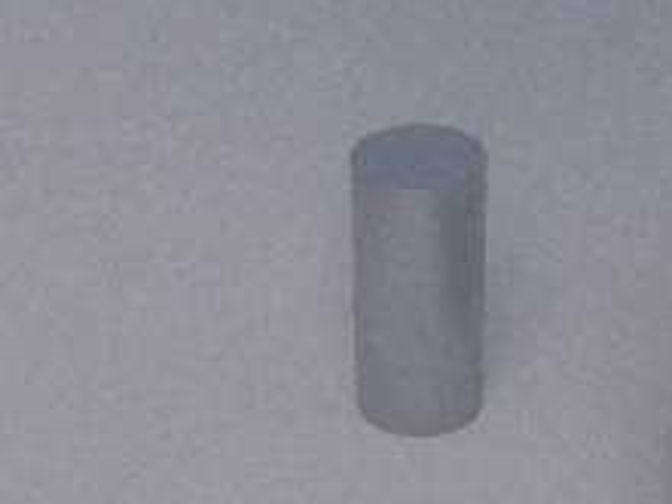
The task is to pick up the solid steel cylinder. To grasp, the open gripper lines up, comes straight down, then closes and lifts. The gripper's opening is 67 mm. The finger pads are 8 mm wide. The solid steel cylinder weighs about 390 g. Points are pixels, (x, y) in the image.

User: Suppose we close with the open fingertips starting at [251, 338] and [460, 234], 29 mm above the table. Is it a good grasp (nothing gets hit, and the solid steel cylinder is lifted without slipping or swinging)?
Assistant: No
